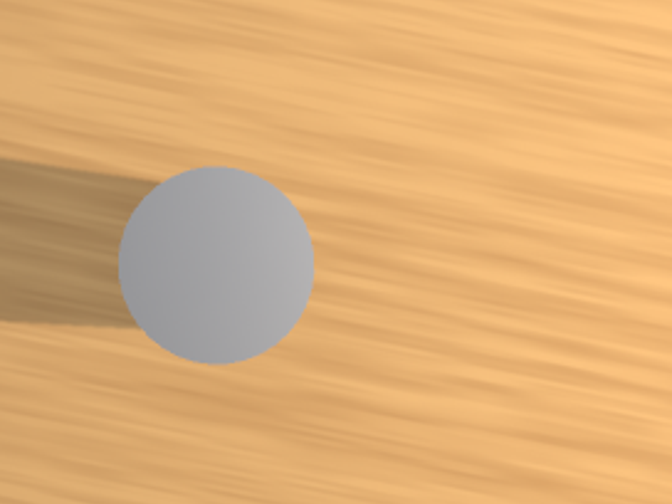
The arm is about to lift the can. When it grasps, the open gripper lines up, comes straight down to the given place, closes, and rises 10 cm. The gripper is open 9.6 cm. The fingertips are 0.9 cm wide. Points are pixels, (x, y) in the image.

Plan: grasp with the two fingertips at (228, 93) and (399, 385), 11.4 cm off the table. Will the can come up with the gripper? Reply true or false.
false
